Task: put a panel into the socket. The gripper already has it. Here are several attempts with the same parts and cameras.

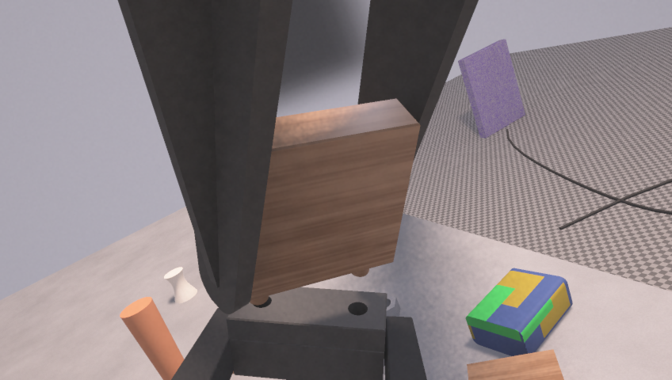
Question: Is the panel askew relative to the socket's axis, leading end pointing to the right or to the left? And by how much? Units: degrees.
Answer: left, 2°

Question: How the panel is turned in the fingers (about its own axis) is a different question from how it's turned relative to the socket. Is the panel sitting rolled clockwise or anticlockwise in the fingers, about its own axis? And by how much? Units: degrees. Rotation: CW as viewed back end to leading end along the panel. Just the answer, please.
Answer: clockwise, 23°

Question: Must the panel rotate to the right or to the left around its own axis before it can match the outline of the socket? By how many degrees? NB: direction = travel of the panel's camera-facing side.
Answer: left, 28°

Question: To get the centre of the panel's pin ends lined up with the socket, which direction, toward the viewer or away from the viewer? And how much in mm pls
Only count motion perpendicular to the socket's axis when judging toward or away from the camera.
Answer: away, 7.4 mm
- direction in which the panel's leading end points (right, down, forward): [-0.05, 0.75, 0.65]

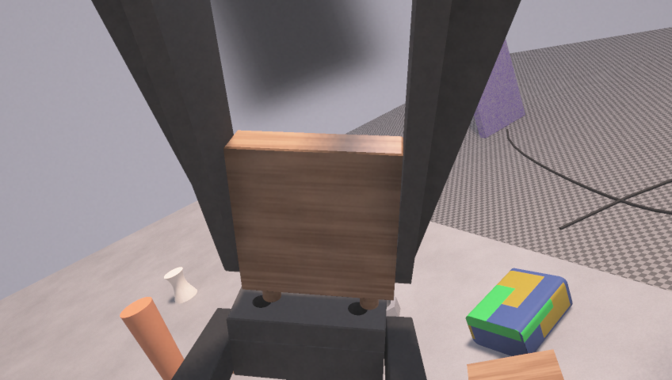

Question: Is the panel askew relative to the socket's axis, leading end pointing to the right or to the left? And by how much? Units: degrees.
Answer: 0°

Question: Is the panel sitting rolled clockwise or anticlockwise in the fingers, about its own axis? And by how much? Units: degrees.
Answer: 0°

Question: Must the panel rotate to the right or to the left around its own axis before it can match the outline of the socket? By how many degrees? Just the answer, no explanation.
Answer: 0°

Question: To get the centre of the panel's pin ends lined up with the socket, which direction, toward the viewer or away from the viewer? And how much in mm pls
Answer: away, 0.5 mm
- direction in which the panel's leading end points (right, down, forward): [0.01, 0.87, 0.49]

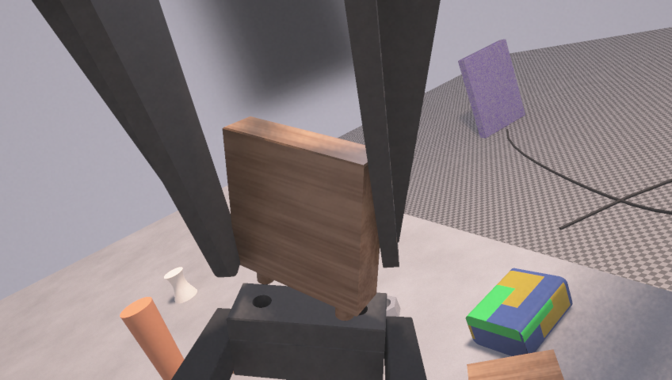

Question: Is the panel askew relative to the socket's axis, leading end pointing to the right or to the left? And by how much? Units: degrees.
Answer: left, 1°

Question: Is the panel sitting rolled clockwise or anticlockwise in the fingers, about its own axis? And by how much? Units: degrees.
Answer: clockwise, 27°

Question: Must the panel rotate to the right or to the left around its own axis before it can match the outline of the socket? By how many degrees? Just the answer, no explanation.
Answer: right, 25°

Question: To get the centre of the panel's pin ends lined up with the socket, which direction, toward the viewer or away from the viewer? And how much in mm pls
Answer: toward, 2.2 mm
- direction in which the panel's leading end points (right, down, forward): [-0.02, 0.88, 0.47]
